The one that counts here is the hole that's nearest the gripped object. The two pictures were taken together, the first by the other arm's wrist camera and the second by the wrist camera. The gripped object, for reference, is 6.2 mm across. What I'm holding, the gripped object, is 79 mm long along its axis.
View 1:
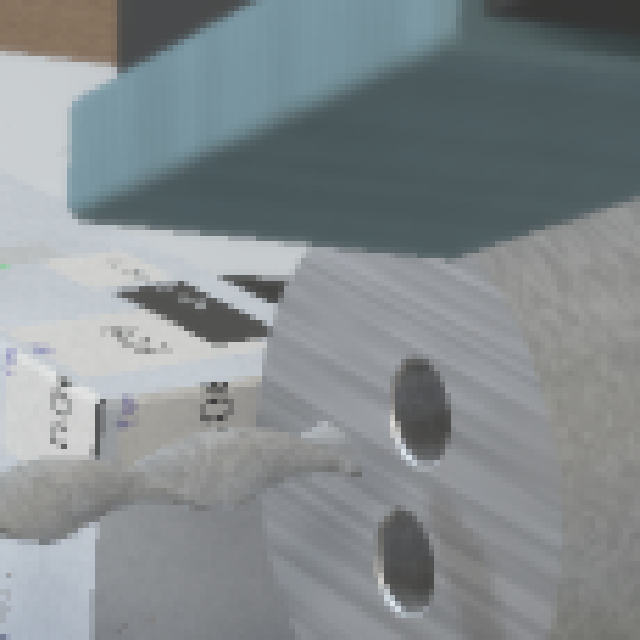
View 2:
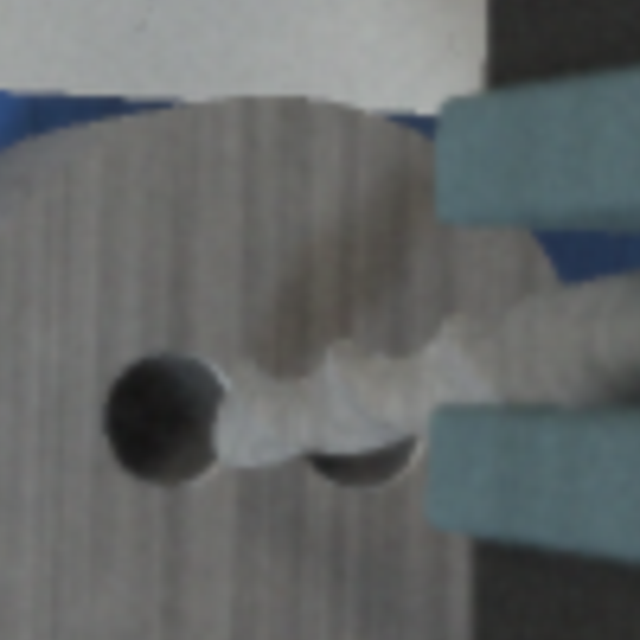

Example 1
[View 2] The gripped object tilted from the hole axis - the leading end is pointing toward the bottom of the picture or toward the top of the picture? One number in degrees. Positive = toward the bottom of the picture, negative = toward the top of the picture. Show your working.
Leading end at (240, 415)
50 mm back along its center line: (611, 347)
If it were straight, that would be at (620, 446)
The difference has a component of 97.1 px toward the top of the picture
At about 22.62 px/mm, that's 97.1 / 22.62 = 4.3 mm
Its rear end leans asin(4.3 / 50) = 5° that way, so its leading end points toward the bottom of the picture
=> 5
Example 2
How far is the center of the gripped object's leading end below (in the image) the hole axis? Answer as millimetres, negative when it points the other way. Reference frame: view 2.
-0.6
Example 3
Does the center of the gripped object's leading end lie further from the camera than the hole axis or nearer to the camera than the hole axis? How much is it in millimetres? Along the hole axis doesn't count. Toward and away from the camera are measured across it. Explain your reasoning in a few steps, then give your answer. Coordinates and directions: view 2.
View 2: leading end at (240, 415), hole at (170, 419)
View 1: leading end at (340, 449), hole at (419, 413)
Let g be the gap along the axis, d the offset away from view 2's camera, and s the offset downward in view 2
s ≈ -0.6 mm
In view 2 it looks 4.0 mm out along the axis: 0.32 g + 0.95 d = 4.0
In view 1 it looks 6.2 mm out along the axis: 0.84 g + 0.23 d + 0.49 s = 6.2
Solving: g = 7.2 mm, d = 1.8 mm
=> further, 1.8 mm
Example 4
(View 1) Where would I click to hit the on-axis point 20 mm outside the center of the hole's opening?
(195, 444)
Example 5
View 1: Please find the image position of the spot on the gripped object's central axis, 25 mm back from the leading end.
(67, 497)
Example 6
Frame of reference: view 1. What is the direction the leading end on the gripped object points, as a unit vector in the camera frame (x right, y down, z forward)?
[0.87, -0.19, 0.45]
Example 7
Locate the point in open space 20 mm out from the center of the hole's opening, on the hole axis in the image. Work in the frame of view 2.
(286, 429)
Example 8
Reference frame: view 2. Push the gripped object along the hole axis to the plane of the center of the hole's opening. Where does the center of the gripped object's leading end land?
(200, 412)
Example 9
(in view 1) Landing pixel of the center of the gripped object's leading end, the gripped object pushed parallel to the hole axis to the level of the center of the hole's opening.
(420, 438)
